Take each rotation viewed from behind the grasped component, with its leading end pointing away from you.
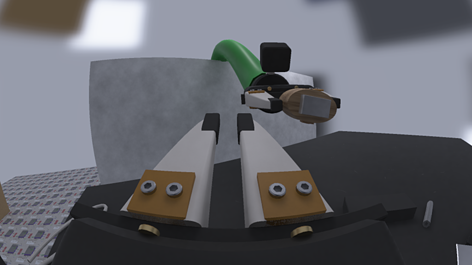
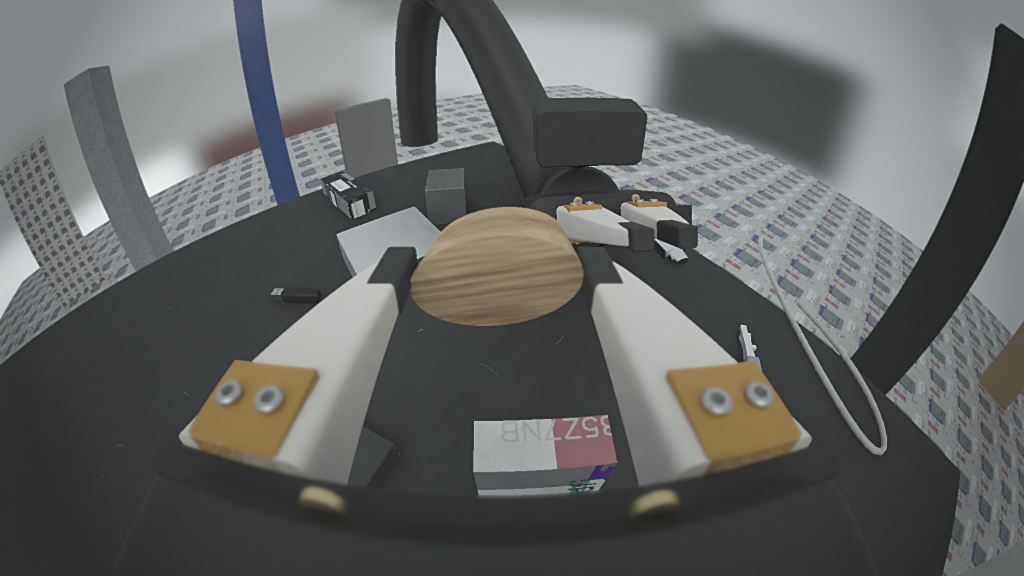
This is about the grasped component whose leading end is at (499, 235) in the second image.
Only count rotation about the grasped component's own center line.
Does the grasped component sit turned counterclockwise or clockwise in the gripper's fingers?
Counterclockwise
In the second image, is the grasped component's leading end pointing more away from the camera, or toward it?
Away
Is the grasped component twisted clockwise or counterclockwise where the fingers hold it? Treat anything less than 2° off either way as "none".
Counterclockwise
